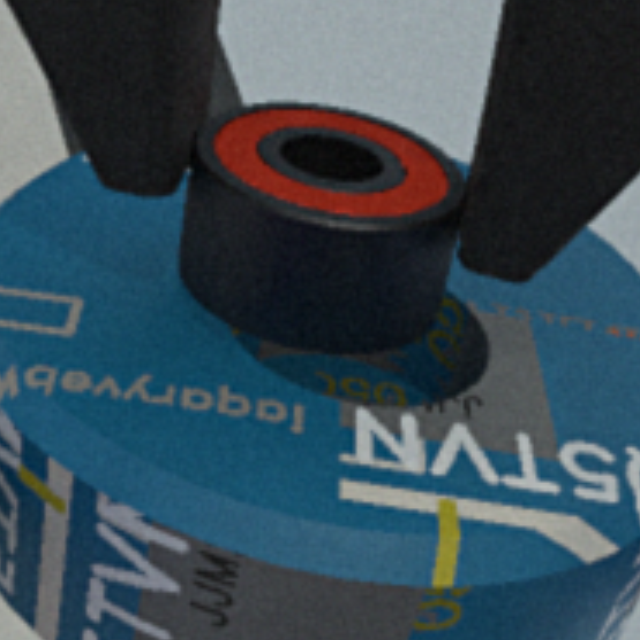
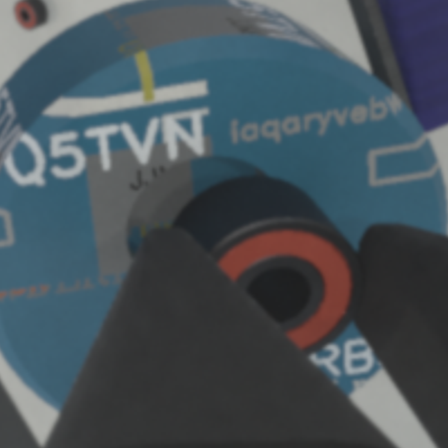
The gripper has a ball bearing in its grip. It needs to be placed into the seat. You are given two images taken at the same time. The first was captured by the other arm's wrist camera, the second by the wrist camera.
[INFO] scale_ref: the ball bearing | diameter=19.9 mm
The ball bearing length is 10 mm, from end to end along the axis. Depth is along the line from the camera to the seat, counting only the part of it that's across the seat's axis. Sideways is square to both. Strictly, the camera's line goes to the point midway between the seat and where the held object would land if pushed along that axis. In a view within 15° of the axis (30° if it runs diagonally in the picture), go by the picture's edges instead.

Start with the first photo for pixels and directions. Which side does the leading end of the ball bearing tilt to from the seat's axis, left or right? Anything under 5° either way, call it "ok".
ok
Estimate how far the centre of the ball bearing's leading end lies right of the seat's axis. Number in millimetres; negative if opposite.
-4.2
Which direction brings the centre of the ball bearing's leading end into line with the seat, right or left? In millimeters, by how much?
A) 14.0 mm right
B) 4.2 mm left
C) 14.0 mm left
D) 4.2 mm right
D
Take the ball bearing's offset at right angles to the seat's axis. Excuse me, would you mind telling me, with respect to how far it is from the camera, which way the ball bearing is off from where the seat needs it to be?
Too far from the camera
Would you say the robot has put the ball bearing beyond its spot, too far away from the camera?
Yes
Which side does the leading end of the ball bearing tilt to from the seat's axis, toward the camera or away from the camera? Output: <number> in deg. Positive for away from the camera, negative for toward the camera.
-1
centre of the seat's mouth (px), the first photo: (358, 323)
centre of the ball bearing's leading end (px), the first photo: (309, 278)
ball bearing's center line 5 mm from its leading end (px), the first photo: (320, 218)
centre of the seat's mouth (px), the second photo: (206, 228)
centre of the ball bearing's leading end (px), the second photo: (245, 246)
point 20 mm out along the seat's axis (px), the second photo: (270, 328)
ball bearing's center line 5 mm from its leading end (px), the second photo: (260, 270)
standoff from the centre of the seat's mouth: 1.8 mm
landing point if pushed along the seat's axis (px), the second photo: (239, 238)
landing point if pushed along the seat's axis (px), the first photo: (305, 298)
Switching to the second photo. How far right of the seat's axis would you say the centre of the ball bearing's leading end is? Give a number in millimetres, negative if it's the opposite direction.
+2.7
